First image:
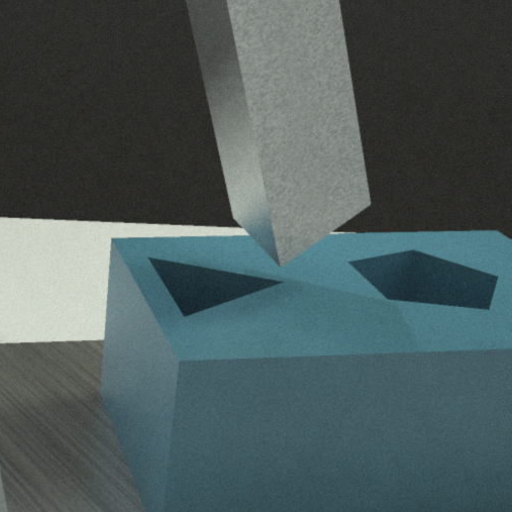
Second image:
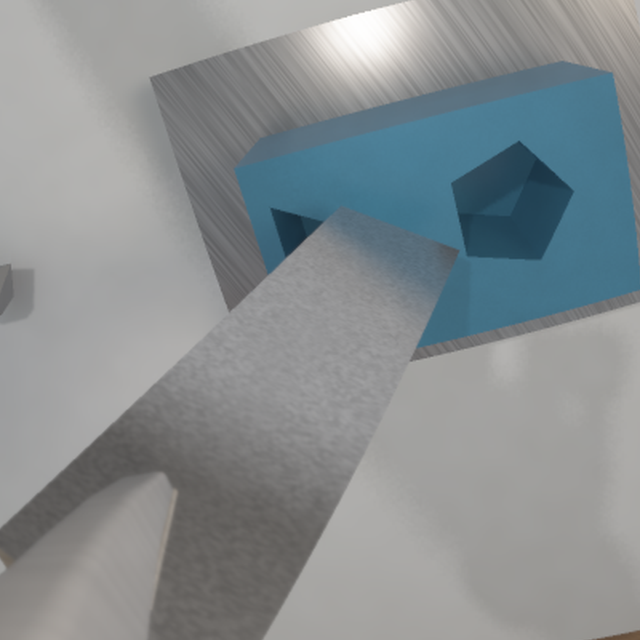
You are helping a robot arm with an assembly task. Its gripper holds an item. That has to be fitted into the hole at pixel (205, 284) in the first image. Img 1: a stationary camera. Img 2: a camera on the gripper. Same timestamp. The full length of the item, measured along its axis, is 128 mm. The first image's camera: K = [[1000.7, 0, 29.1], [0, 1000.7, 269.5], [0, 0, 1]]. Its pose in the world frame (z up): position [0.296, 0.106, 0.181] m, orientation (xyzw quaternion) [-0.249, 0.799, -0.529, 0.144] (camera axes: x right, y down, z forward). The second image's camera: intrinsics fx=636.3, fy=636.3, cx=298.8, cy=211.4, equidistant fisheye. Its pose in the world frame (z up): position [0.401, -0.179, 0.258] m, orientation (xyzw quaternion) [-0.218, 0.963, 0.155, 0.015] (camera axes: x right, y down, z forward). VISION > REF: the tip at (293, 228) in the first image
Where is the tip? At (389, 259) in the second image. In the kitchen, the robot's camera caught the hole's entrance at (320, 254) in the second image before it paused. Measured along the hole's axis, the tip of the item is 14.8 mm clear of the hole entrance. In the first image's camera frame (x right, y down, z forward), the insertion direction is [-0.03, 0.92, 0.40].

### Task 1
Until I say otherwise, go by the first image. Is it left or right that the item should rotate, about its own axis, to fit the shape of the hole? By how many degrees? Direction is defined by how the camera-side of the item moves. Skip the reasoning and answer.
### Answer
0 degrees
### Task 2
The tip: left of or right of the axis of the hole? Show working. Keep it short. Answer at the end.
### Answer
Tip at (293, 228), hole at (205, 284)
Gap along the axis ≈ 14.8 mm
Pushed straight in, it lands at (285, 283)
Its miss has a component of 80.1 px right
Scale that way ≈ 4.05 px/mm
Offset = 80.1 / 4.05 = 19.8 mm
=> right
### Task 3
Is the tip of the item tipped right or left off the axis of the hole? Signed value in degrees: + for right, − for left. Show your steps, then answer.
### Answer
Tip at (293, 228)
50 mm back along its center line: (256, 33)
If it were straight, that would be at (324, 23)
The difference has a component of 66.4 px left
At about 4.52 px/mm, that's 66.4 / 4.52 = 14.7 mm
Its back end leans asin(14.7 / 50) = 17° that way, so its tip points right
=> 17
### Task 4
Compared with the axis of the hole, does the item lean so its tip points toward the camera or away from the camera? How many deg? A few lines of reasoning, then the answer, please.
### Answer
If it were straight, the item would be seen about 70° from end-on
It's seen about 65° from end-on
Its back end leans 70 - 65 = 5° toward the camera, so its tip points away from the camera
=> away, 5 degrees
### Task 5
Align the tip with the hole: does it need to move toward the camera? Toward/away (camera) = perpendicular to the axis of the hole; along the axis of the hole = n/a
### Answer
yes
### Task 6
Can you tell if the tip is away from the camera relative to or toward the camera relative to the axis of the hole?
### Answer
away
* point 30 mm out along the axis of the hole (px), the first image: (217, 169)
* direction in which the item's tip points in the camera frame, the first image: [0.28, 0.87, 0.40]
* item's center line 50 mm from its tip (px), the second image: (325, 352)
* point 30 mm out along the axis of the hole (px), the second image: (312, 295)
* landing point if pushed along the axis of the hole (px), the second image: (388, 241)
